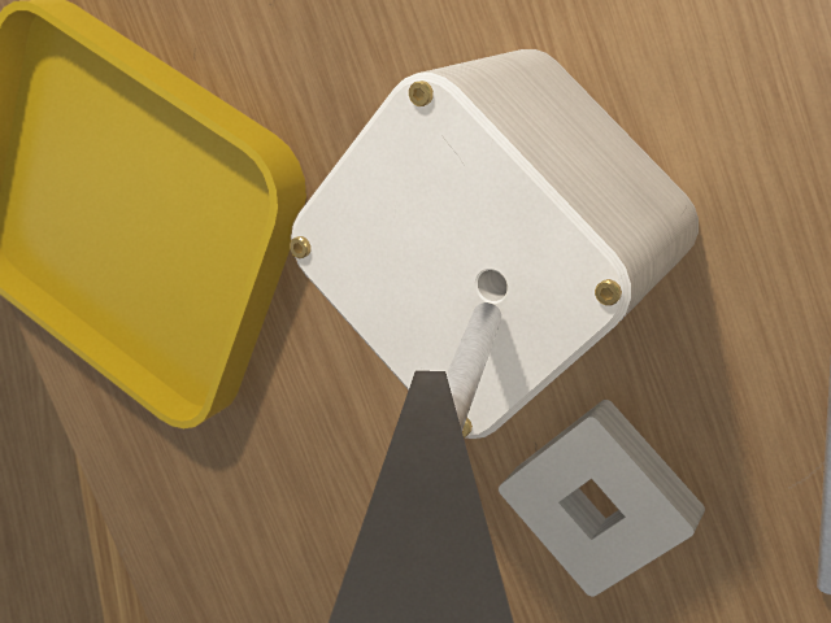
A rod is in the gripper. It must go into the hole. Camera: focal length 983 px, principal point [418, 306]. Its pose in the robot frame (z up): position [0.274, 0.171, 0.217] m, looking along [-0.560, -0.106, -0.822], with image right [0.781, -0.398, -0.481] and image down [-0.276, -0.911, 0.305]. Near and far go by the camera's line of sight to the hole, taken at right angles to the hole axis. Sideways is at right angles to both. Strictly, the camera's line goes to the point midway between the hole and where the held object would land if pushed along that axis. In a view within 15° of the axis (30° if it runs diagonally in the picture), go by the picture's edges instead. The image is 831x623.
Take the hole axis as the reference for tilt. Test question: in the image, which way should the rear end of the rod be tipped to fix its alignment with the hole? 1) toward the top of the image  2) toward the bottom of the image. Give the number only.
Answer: 1
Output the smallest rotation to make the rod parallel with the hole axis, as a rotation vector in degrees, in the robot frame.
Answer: [-10, -13, 0]
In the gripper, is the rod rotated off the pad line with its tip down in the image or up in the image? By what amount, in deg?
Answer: Up, 2°
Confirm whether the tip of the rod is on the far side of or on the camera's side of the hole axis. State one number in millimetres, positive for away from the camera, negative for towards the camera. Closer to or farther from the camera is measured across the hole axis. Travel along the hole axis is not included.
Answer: 3.3
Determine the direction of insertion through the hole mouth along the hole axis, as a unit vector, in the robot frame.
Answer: [0.00, 0.00, -1.00]
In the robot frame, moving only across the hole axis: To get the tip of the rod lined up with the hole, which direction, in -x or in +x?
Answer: +x
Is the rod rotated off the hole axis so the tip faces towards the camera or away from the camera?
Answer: Away
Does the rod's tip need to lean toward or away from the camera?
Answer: It needs to lean toward the camera.
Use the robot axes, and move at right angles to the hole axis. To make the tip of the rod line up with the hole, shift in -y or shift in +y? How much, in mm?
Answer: +y, 4.8 mm
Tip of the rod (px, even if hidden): [487, 314]
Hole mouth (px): [491, 286]
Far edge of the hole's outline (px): [480, 294]
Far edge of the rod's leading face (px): [479, 321]
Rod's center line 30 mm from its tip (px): [460, 385]
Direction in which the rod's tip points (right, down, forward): [0.22, -0.39, 0.90]
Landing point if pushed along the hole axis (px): [491, 311]
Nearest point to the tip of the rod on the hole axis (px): [487, 289]
